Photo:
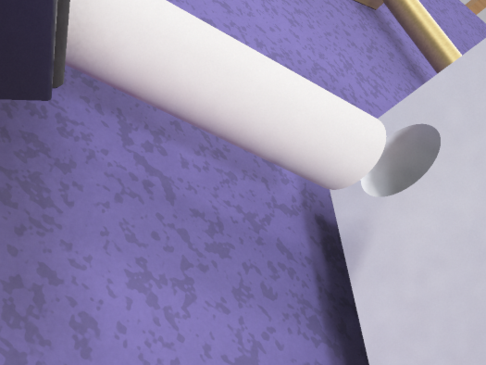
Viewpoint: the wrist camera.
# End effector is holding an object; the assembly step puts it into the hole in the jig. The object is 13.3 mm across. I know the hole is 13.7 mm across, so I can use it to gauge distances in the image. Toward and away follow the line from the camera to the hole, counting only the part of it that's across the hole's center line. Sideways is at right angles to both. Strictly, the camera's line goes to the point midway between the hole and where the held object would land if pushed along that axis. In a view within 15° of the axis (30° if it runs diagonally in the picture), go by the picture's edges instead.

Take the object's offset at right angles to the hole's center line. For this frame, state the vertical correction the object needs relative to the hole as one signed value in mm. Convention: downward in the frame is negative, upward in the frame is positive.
+3.1 mm

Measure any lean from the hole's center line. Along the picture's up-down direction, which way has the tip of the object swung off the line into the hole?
Upward

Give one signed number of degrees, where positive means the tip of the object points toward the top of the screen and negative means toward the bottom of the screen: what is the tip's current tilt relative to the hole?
3

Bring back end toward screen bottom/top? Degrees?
Toward screen top, 3°

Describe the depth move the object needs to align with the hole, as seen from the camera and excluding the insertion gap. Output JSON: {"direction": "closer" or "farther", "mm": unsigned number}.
{"direction": "closer", "mm": 1.6}

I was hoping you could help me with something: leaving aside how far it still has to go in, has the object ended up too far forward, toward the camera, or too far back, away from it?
back

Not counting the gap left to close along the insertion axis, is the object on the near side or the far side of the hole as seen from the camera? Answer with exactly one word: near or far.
far

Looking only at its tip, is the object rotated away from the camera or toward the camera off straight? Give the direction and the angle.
Away from the camera, 6°
